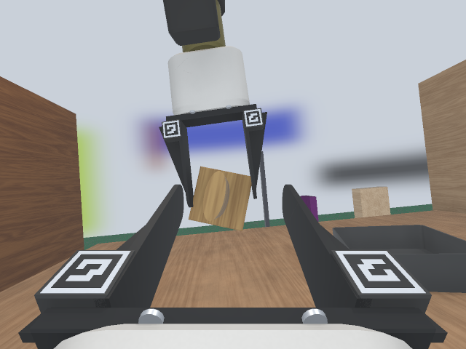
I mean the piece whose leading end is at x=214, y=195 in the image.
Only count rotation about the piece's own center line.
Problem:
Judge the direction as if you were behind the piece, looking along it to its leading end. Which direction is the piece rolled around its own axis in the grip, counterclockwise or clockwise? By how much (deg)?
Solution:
counterclockwise, 19°
